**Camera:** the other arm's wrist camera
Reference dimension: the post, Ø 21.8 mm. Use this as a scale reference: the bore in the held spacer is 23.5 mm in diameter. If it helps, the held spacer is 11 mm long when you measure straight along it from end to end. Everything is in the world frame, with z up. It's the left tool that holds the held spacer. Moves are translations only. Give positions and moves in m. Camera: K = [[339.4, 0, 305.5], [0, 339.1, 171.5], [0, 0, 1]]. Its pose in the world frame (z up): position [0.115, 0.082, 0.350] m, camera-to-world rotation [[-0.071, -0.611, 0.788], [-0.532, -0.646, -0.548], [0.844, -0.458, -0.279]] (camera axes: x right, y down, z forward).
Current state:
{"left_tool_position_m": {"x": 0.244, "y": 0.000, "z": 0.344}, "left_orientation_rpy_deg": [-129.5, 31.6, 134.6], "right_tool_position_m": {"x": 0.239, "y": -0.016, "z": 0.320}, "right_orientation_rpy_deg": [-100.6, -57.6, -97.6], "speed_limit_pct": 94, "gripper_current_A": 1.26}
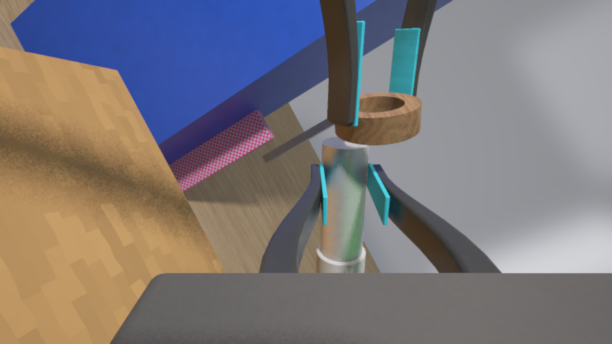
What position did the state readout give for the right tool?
{"x": 0.239, "y": -0.016, "z": 0.320}
